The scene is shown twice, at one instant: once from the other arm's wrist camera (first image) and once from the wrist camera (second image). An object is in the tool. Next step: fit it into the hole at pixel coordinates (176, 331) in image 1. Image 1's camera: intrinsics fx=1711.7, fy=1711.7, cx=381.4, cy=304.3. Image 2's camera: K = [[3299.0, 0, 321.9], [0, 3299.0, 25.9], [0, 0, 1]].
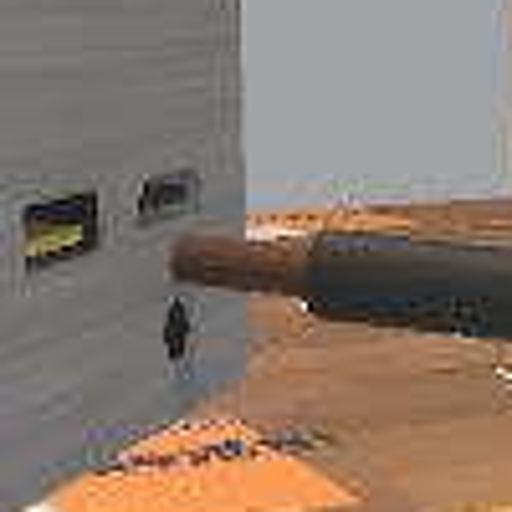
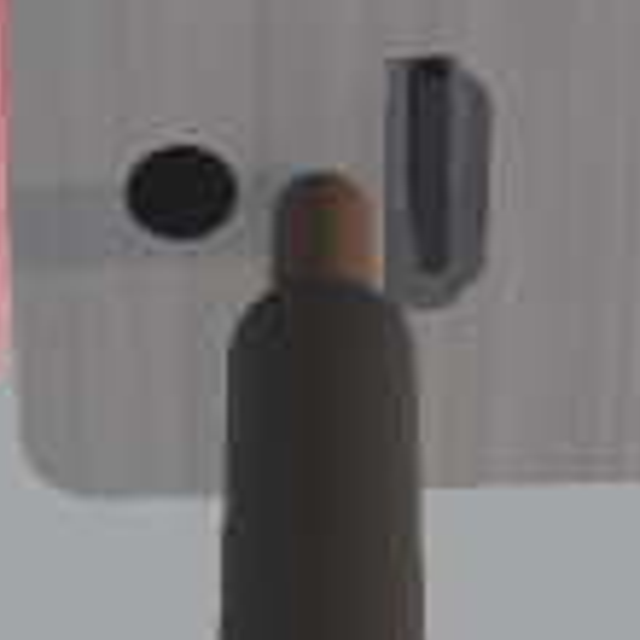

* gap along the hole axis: 0 mm
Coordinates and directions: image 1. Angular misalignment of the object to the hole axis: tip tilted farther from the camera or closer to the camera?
farther
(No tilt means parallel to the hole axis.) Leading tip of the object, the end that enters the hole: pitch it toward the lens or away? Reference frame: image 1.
Toward the lens
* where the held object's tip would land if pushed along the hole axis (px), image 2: [321, 208]
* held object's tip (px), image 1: [183, 257]
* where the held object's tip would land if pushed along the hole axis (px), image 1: [178, 257]
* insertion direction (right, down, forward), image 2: [-0.06, -0.49, 0.87]
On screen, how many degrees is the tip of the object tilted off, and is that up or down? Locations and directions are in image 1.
4°, up
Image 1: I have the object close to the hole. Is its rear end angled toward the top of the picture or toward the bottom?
Bottom
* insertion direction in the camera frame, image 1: [-0.96, -0.04, 0.29]
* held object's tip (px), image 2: [322, 213]
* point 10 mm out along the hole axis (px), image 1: [276, 335]
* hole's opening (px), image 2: [181, 193]
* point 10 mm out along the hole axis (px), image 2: [186, 308]
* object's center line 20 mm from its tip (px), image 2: [322, 422]
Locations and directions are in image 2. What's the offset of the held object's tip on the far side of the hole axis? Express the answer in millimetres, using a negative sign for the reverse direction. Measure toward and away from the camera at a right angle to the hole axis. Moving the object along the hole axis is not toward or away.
2
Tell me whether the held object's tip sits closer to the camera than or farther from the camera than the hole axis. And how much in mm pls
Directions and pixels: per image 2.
2 mm farther
